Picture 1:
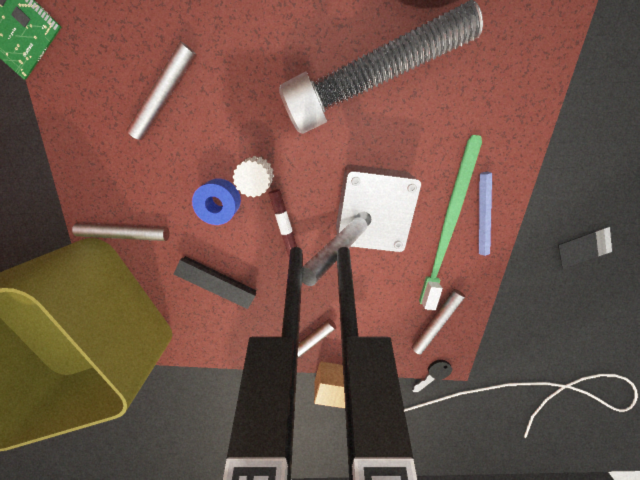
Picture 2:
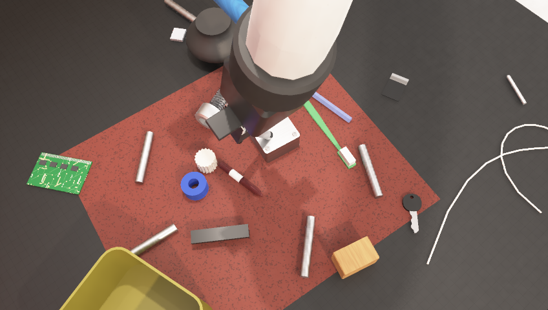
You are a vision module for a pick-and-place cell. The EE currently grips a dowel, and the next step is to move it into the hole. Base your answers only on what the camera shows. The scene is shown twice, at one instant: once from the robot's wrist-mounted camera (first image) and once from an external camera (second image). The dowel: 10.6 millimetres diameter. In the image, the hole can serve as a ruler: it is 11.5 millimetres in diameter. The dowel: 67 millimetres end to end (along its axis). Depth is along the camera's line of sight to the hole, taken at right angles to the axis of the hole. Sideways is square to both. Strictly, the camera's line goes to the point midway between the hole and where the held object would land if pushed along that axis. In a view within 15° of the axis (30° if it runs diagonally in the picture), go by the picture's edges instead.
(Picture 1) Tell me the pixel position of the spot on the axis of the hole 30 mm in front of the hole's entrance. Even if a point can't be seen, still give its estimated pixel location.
(369, 237)

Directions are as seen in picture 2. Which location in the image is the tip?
(266, 134)

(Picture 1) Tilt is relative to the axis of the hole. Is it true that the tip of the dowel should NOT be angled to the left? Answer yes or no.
no

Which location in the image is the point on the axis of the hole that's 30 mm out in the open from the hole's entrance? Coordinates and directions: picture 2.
(267, 122)

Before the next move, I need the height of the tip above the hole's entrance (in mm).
6.9 mm

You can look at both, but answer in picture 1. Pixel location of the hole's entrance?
(363, 219)

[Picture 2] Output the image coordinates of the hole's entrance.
(268, 135)

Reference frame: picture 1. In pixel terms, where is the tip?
(359, 224)

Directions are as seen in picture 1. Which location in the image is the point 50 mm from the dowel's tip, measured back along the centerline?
(323, 260)

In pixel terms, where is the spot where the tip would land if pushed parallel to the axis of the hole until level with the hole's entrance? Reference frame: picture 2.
(266, 137)

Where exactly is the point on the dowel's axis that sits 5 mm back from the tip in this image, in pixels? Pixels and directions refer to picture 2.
(264, 134)

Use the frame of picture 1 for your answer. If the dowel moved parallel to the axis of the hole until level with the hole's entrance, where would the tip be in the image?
(358, 221)

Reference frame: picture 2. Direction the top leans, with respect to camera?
Toward the camera.

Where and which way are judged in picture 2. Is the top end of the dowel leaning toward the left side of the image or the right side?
Left side

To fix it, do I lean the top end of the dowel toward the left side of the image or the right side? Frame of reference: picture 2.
Right side

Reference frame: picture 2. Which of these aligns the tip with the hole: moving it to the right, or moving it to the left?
Right

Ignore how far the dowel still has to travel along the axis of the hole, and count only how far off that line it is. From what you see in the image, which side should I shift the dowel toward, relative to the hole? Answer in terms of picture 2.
The right
